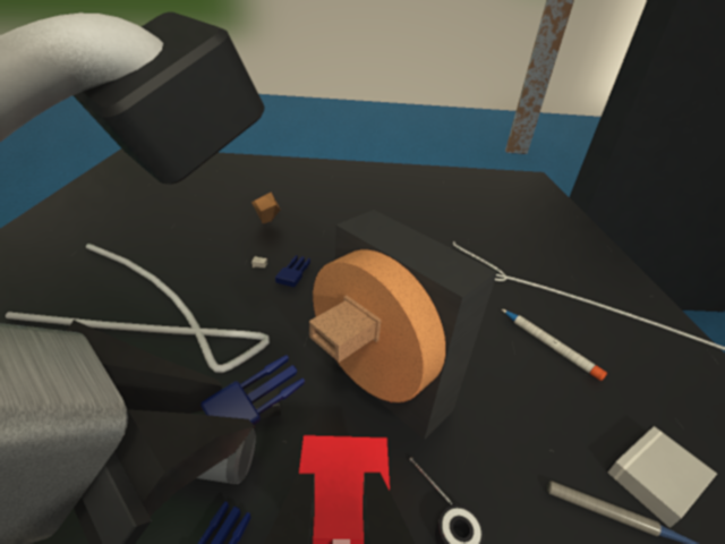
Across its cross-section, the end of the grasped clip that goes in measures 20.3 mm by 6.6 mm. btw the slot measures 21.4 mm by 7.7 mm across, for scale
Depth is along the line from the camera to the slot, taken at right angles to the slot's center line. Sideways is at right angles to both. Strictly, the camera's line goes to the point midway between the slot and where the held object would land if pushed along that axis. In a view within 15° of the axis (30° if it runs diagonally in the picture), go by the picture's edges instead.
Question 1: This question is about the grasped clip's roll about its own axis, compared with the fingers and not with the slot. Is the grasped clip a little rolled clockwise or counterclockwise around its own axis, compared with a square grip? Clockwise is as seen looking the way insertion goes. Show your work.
Across its tip, its midline runs from [286, 356] to [304, 382]
Square in the fingers, that would run from [286, 358] to [304, 380]
So it's rolled about 15° clockwise
Answer: Clockwise
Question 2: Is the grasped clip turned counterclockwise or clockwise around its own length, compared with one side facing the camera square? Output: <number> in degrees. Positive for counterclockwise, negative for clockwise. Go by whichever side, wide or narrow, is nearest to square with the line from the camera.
13
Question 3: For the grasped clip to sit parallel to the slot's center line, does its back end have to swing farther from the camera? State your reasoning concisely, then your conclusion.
If it were straight, the grasped clip would be seen about 68° from end-on
It's seen about 77° from end-on
Its back end leans 77 - 68 = 9° farther from the camera, so its tip points closer to the camera
Answer: No
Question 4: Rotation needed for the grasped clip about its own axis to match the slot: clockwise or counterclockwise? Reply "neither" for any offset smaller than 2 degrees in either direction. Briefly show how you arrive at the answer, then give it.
Across its tip, its midline runs from [286, 356] to [304, 382]
Matched to the slot, that would run from [286, 359] to [304, 379]
So it's rolled about 22° clockwise
Answer: Counterclockwise
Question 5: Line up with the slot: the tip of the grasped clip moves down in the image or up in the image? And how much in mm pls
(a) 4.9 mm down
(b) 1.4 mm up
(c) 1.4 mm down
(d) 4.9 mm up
d
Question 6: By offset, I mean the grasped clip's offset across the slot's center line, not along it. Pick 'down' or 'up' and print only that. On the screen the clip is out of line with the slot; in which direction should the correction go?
up
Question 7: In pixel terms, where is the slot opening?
[323, 341]
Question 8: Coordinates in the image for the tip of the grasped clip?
[295, 369]
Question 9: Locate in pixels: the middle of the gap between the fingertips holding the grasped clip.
[227, 414]
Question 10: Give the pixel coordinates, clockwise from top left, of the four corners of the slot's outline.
[312, 327], [335, 346], [335, 355], [312, 336]
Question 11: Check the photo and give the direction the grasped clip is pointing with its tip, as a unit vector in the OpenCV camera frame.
[0.76, -0.44, 0.47]
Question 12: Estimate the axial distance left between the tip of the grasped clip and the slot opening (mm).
23.5
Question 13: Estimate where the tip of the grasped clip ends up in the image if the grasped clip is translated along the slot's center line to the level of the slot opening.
[326, 349]
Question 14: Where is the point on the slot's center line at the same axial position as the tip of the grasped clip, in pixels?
[291, 361]
